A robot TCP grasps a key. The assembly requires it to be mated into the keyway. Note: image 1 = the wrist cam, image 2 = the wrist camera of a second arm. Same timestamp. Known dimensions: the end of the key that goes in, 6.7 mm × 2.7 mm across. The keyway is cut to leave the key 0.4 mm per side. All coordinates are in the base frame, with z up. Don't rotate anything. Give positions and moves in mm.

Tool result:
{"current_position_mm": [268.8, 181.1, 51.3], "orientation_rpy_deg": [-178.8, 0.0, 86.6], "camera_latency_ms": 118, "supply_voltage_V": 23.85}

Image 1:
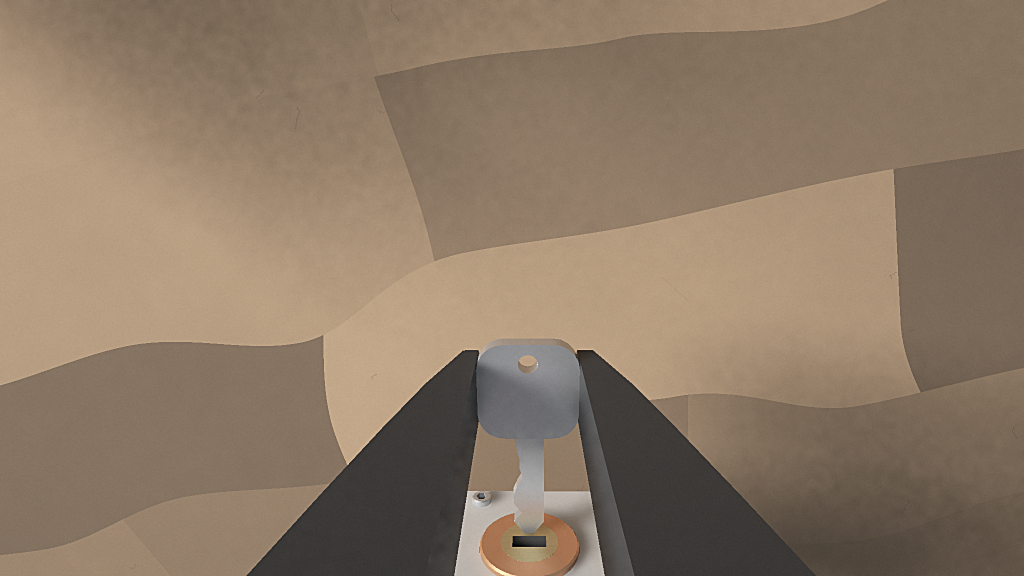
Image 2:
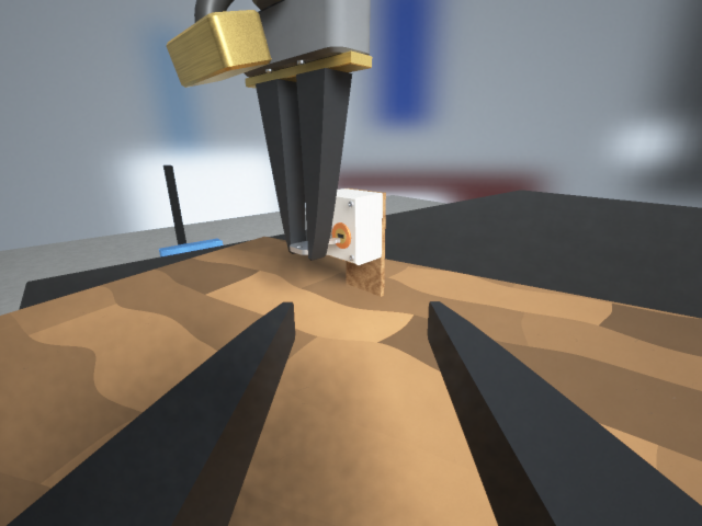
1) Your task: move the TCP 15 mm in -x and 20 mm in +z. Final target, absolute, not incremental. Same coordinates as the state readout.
[253.8, 181.1, 71.3]
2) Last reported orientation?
[-178.8, 0.0, 86.6]
